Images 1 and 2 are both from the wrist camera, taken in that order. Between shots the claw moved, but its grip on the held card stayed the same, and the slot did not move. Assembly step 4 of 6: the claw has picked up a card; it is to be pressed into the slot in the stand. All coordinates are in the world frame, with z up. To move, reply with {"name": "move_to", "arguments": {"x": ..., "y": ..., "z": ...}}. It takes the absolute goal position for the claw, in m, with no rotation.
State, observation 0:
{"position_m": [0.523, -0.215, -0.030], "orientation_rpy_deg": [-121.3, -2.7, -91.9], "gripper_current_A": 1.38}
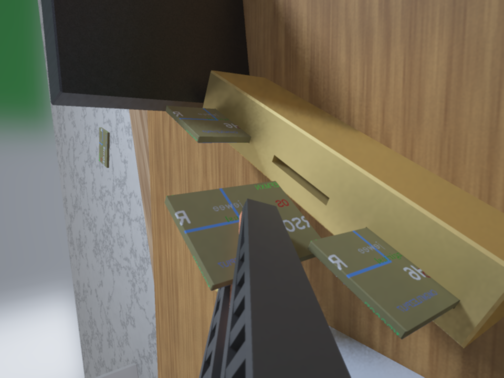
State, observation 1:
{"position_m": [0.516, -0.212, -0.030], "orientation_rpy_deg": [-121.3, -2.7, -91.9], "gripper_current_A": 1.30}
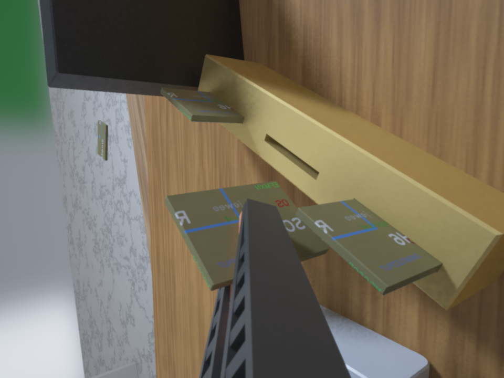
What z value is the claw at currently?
-0.030
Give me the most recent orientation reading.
[-121.3, -2.7, -91.9]
